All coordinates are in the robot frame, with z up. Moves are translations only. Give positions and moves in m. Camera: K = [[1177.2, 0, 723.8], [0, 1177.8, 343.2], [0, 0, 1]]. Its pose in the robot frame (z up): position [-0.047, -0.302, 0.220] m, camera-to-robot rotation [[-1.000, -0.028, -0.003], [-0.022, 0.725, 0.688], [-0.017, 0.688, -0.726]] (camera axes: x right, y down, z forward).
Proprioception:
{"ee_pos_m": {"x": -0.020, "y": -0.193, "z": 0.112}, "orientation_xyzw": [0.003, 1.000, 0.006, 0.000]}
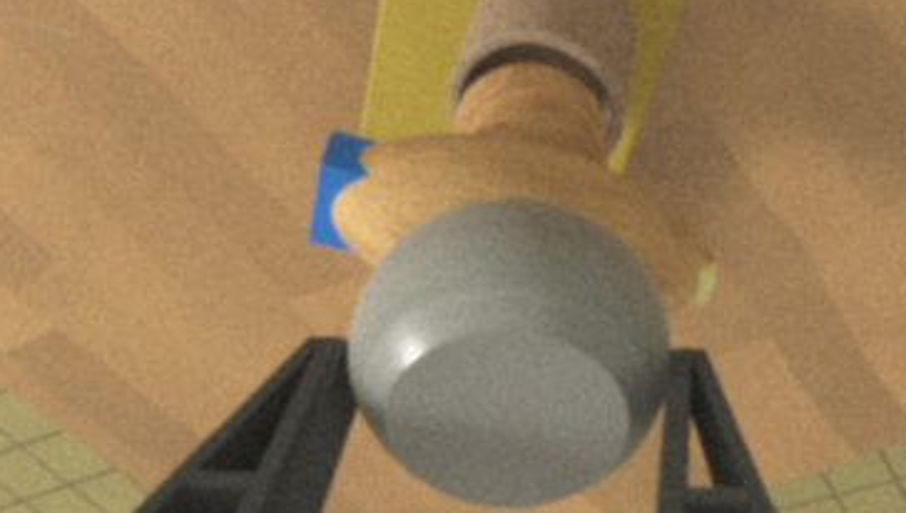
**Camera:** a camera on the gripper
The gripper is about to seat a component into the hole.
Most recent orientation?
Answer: [0.003, 1.000, 0.006, 0.000]

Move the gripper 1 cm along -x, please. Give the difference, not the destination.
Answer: {"x": -0.010, "y": 0.000, "z": 0.000}

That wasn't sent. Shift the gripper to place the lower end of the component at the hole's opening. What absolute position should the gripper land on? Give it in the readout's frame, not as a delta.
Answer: {"x": -0.020, "y": -0.193, "z": 0.107}
